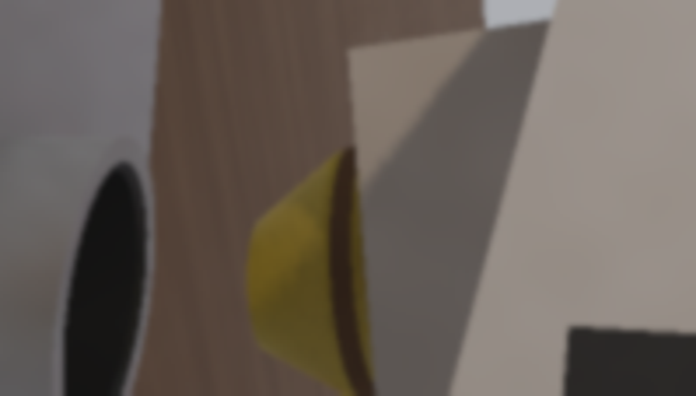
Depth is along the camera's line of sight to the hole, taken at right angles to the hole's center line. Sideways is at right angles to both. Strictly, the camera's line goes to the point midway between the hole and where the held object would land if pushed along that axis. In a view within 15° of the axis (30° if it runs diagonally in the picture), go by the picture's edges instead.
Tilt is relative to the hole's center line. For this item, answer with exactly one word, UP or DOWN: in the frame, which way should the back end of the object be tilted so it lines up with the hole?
DOWN

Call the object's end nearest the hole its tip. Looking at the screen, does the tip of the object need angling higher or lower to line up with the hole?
Higher

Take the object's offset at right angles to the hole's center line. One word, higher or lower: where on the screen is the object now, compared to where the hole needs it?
higher

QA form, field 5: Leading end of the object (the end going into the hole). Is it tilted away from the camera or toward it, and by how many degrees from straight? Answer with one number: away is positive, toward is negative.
5°
